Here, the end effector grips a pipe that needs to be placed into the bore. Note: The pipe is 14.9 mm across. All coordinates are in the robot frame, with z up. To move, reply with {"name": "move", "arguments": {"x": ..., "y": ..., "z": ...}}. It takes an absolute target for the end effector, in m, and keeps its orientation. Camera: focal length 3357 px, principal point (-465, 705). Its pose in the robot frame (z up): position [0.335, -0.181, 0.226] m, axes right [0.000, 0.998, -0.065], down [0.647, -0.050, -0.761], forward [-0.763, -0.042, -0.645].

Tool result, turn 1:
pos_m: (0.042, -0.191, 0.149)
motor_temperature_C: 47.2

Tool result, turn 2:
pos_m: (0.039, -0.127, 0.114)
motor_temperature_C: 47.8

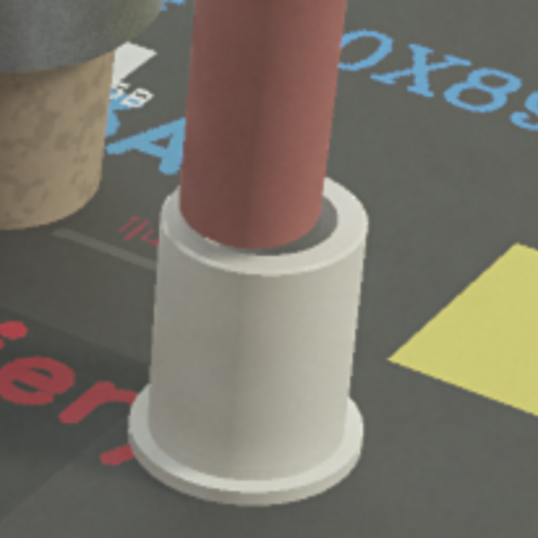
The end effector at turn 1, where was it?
(0.042, -0.191, 0.149)

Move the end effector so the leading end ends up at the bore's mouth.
{"name": "move", "arguments": {"x": 0.037, "y": -0.125, "z": 0.111}}
